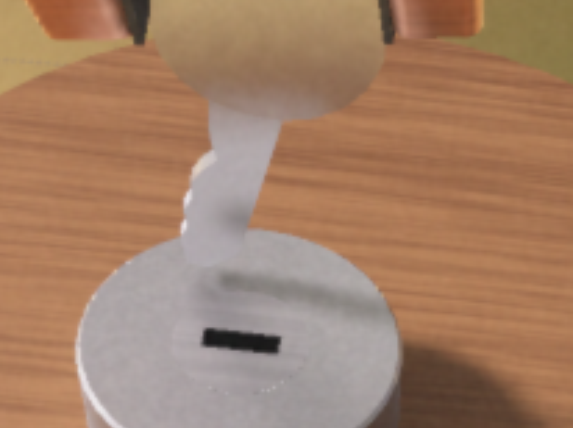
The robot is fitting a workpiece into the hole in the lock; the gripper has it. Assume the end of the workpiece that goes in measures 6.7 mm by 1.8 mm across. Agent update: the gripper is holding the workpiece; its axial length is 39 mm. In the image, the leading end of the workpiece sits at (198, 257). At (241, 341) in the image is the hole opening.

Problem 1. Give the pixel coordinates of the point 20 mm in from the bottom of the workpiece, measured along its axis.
(243, 106)
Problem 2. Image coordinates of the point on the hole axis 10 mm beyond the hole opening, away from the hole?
(236, 265)
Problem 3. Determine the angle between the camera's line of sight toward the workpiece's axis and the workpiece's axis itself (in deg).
42°
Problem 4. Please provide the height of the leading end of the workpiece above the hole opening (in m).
0.0019 m
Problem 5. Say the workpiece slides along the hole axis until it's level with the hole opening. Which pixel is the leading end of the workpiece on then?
(199, 271)
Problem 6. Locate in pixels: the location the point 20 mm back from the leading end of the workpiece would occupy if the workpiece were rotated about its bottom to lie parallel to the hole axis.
(183, 89)
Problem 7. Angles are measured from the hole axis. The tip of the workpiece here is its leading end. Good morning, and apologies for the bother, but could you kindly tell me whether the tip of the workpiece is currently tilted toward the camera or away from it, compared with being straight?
Away
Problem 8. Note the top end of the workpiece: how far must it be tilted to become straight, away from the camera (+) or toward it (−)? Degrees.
5°
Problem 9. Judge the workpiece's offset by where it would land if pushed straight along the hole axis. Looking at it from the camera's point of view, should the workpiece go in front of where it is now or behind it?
front
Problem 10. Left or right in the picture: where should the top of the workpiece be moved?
Left
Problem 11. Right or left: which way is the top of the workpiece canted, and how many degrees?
Right, 14 degrees
